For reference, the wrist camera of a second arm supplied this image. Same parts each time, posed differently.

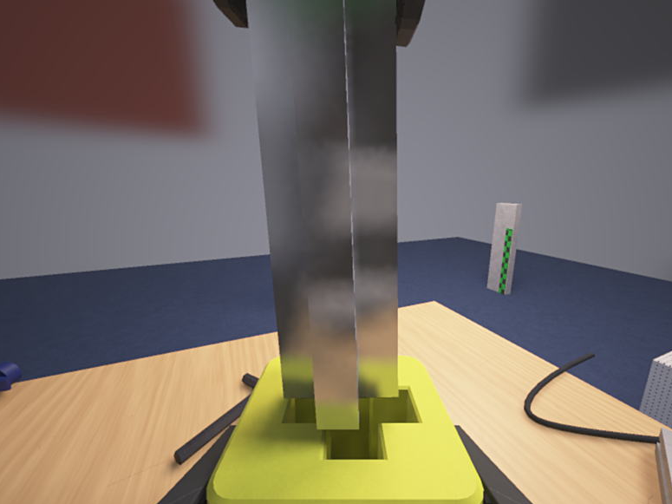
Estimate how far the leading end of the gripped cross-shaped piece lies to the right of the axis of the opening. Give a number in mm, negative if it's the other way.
-3.8
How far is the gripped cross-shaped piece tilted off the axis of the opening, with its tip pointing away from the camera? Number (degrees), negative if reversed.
1.3
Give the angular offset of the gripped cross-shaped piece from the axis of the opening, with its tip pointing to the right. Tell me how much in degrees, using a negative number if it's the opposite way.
2.3
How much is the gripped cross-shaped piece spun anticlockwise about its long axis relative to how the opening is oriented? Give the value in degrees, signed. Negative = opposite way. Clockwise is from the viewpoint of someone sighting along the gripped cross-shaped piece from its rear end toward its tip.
-2.2
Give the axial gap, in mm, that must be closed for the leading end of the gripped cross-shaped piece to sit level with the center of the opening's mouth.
4.4 mm

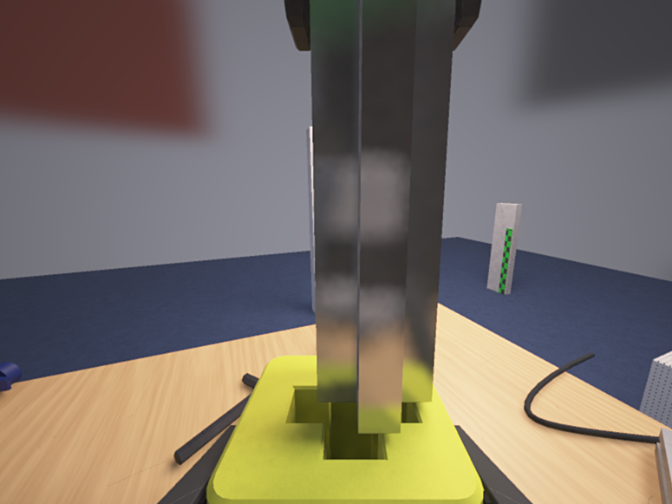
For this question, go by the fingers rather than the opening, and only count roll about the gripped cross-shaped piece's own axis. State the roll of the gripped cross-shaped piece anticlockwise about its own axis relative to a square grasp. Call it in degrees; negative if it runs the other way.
0.0
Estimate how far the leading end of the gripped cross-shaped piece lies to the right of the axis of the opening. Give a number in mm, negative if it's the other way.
7.9
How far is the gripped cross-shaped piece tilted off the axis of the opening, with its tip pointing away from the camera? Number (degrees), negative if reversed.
0.0
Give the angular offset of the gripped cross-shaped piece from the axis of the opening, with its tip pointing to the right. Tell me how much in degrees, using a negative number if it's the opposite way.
0.0
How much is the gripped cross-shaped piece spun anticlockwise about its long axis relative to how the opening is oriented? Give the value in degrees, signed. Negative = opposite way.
0.0
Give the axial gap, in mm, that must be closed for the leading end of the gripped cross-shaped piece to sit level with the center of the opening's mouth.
2.6 mm

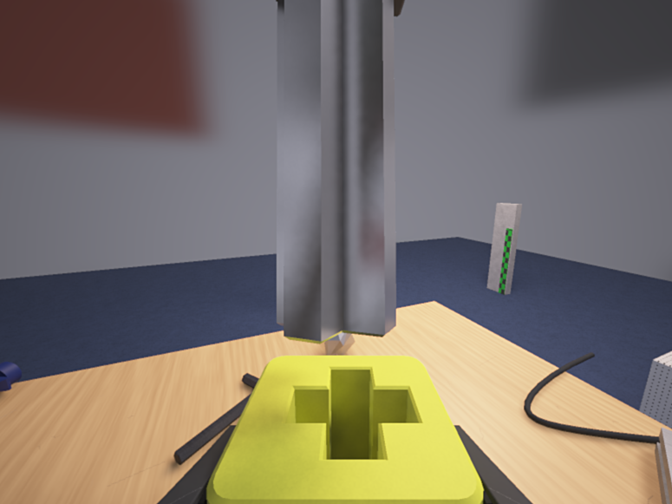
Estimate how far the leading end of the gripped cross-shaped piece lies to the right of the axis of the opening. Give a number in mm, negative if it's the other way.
-6.1
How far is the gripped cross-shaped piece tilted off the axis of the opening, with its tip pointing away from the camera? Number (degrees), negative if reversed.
-11.3
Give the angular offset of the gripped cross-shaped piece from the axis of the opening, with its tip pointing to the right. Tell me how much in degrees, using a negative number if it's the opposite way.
0.2
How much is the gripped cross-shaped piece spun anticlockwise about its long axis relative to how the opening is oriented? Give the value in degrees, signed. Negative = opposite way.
-25.4
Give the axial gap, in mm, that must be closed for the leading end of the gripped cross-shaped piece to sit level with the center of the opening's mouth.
30.2 mm

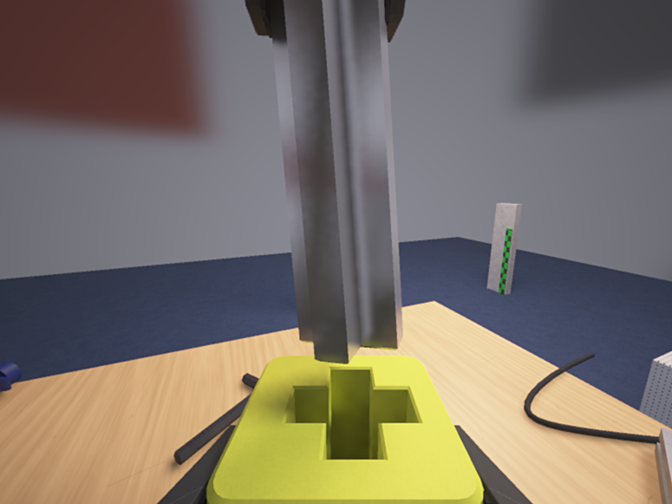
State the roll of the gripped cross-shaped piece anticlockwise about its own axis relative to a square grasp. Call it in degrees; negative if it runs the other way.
-26.0
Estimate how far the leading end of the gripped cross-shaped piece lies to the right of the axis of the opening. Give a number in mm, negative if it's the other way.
-0.3
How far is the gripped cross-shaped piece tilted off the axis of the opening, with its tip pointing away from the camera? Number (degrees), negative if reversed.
-4.2
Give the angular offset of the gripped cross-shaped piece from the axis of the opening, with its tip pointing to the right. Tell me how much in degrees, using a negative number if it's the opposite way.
4.2
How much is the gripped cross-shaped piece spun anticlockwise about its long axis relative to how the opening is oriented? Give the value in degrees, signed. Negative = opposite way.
-20.2
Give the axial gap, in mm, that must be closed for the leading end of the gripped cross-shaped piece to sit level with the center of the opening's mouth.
17.7 mm

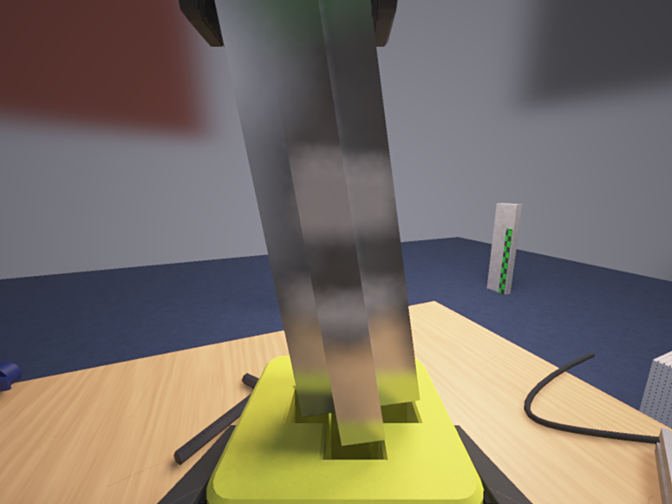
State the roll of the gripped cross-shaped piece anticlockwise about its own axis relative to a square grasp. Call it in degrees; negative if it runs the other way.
0.0
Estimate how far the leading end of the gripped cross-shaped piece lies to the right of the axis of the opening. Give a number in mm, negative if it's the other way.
3.2
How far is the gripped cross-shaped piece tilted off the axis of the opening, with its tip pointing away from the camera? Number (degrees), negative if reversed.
0.7
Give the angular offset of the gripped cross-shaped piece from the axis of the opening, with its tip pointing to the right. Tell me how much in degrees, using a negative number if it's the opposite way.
9.0
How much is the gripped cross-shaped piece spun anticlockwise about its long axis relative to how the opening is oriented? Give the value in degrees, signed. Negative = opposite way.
0.0
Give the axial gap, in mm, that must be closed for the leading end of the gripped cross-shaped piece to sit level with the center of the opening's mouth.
3.2 mm
